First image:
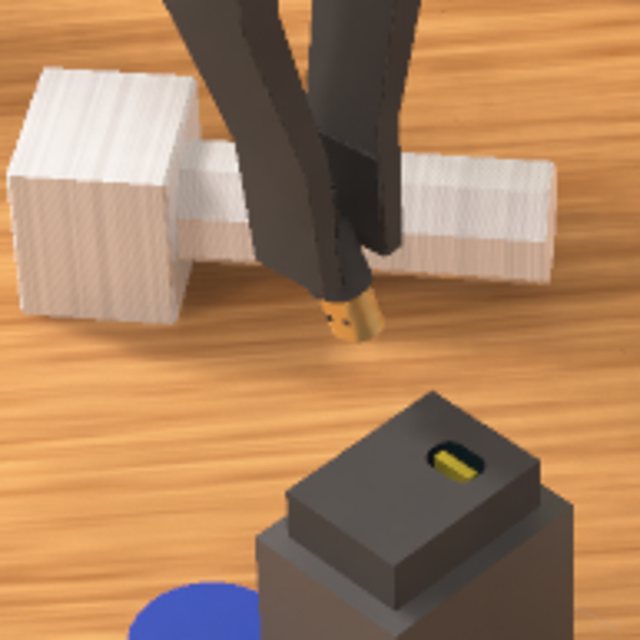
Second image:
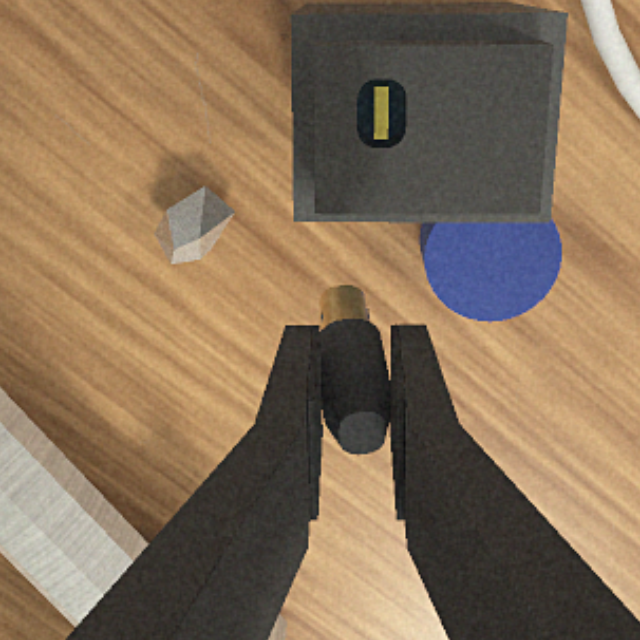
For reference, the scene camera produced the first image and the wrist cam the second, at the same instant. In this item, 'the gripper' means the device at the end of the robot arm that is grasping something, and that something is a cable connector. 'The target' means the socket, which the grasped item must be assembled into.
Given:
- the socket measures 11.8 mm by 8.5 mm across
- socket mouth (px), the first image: [455, 461]
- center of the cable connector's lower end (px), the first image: [359, 329]
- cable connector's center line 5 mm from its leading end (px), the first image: [351, 308]
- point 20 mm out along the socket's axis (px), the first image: [454, 383]
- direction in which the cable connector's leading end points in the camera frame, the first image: [0.35, 0.84, 0.40]
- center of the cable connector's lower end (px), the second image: [342, 310]
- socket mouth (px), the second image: [381, 114]
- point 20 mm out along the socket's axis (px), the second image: [385, 132]
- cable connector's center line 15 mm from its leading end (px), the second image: [351, 367]
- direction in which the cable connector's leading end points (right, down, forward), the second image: [-0.07, -0.62, 0.78]
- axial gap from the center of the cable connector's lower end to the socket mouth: 10.2 mm
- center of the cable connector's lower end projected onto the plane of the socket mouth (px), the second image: [342, 291]
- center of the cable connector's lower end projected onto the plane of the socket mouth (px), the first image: [361, 368]

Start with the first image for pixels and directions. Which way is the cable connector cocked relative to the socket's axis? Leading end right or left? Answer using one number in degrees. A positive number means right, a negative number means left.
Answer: +18

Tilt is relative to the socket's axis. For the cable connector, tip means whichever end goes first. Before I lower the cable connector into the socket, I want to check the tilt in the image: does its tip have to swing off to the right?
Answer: No

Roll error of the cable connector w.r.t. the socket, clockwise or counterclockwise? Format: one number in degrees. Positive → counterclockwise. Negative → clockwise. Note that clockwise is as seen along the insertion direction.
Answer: +1

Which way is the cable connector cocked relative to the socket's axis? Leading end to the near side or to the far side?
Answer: near side

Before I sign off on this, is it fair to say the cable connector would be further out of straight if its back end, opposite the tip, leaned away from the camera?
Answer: Yes

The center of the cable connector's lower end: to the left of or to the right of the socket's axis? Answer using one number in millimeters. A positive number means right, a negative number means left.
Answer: -18.0

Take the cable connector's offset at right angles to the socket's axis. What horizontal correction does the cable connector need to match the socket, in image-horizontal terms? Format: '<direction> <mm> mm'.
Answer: right 18.0 mm

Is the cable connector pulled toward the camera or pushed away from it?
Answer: pushed

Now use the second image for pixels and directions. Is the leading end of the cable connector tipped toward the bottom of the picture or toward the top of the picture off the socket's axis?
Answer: up

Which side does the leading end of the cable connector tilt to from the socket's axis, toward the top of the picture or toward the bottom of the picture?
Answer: up
